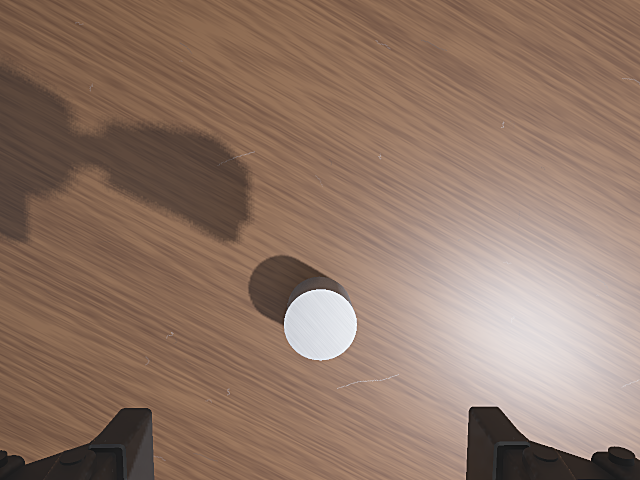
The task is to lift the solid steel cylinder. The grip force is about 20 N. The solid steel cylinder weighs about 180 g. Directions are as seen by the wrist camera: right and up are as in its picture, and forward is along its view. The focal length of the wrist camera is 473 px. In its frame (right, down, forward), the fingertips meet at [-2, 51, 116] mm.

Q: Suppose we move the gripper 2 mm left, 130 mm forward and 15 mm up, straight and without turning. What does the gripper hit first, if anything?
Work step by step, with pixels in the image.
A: Path of the gripper's tip: [311, 445] to [311, 308]
Height above the table: 122 mm to -10 mm
After 122 mm, a finger hits the table at [402, 295].
Answer: The table

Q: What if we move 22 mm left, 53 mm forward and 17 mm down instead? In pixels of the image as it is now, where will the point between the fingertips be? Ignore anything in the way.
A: [251, 428]

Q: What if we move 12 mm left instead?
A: [263, 445]

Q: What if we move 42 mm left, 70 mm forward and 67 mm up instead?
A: [206, 198]

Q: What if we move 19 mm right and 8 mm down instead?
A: [387, 479]

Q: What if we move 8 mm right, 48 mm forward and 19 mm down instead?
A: [335, 440]

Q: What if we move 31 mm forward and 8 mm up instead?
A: [313, 377]
